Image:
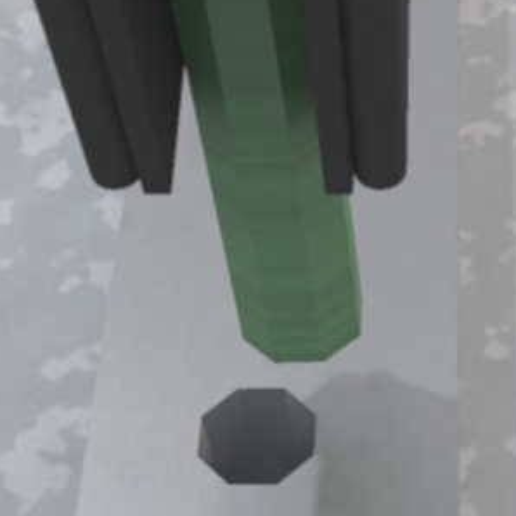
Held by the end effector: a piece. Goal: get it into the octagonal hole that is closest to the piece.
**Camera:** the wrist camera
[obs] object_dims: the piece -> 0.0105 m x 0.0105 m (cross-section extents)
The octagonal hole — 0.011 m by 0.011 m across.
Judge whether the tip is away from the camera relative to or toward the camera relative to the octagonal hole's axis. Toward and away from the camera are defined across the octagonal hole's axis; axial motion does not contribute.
Away
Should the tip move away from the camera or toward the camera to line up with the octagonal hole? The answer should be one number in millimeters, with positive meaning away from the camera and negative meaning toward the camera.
-3.4
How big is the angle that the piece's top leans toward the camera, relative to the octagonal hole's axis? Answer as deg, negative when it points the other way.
-7
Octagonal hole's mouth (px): [257, 435]
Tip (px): [303, 320]
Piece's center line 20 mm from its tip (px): [273, 140]
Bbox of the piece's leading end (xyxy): [243, 279, 362, 363]
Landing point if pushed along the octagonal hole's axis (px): [315, 395]
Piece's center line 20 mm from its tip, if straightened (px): [278, 162]
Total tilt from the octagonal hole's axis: 7°
